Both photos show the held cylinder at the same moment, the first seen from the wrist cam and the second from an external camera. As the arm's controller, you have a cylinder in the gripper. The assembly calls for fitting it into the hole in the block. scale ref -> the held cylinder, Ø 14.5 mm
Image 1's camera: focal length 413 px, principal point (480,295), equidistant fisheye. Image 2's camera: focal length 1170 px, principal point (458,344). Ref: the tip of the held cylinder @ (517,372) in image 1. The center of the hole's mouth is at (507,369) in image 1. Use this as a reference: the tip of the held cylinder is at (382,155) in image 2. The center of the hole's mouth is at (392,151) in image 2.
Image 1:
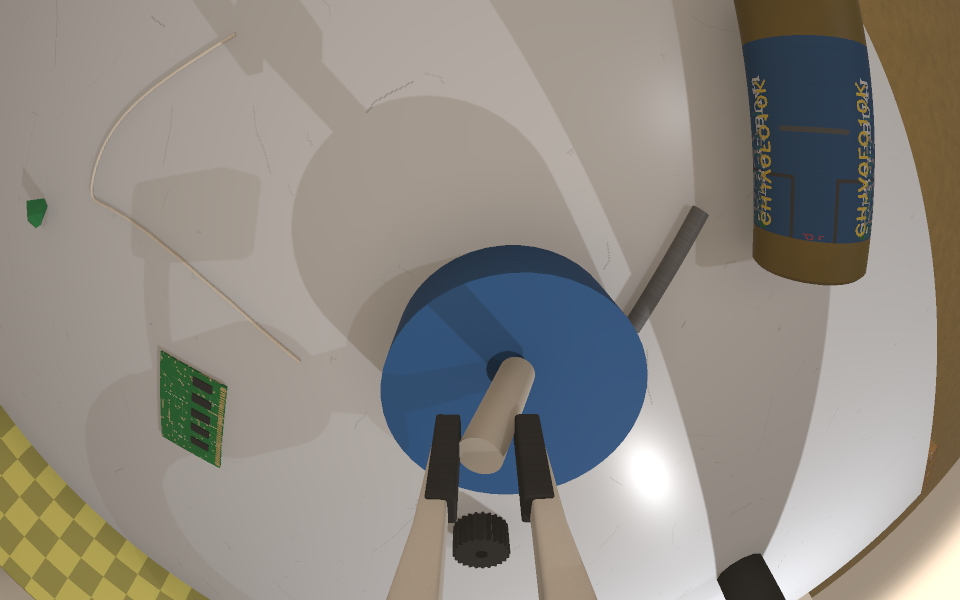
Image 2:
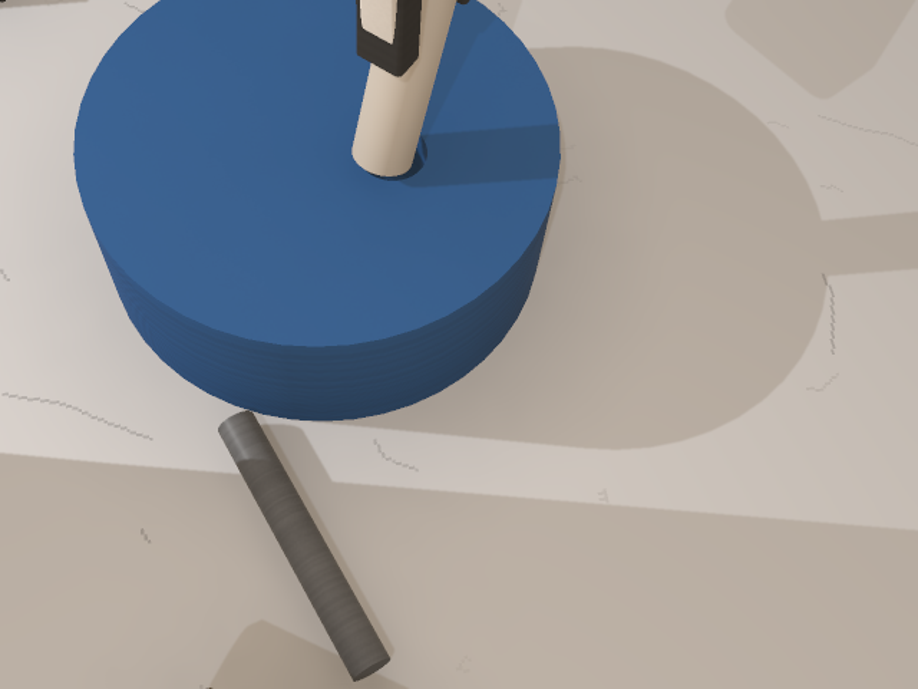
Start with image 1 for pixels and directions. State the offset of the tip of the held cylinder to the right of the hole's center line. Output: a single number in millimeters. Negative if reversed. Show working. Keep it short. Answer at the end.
Tip at (517,372), hole at (507,369)
Gap along the axis ≈ 2.4 mm
Pushed straight in, it lands at (516,369)
Its miss has a component of 9.2 px to the right
Scale that way ≈ 2.49 px/mm
Offset = 9.2 / 2.49 = 3.7 mm
So: 3.7

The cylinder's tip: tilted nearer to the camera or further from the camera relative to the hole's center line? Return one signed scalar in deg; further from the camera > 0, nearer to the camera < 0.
4

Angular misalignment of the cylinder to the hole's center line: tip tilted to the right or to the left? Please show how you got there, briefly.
Tip at (517,372)
50 mm back along its center line: (480,454)
If it were straight, that would be at (533,460)
The difference has a component of 51.3 px to the left
At about 3.37 px/mm, that's 51.3 / 3.37 = 15.2 mm
Its rear end leans asin(15.2 / 50) = 18° that way, so its tip points to the right
So: Right
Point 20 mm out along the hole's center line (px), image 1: (511,397)
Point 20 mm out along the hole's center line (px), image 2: (393,98)
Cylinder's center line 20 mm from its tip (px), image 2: (399,87)
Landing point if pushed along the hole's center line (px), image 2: (382,161)
